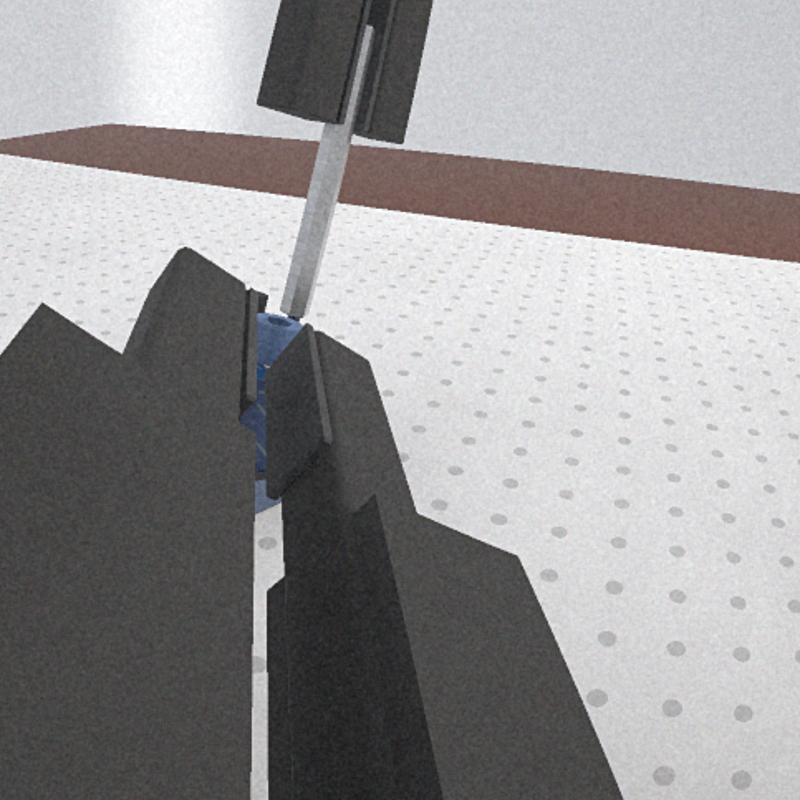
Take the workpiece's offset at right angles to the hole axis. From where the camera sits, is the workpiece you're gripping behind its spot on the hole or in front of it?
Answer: In front
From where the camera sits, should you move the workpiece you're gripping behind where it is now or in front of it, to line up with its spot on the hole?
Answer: Behind
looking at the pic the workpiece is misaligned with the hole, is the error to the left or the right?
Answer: to the right
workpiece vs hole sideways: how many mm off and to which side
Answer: 2.8 mm, right
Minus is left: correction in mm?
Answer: -2.8 mm
